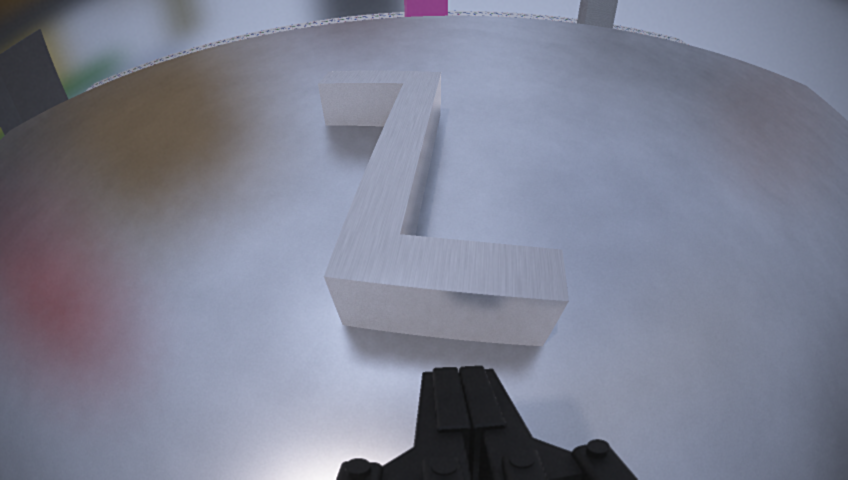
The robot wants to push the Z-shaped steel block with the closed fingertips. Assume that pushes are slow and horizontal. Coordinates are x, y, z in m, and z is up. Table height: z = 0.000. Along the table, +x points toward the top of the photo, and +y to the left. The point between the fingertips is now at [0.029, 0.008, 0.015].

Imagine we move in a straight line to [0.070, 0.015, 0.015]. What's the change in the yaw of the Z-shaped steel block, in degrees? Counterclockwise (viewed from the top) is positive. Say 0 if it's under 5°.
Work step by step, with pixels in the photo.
The push goes from [458, 397] to [434, 286].
In the photo, it goes mostly up.
The center of mass is at [403, 163].
The push's line passes through the center of mass.
Pushing up, through the center of mass, slides it with almost no turn.
Answer: 0
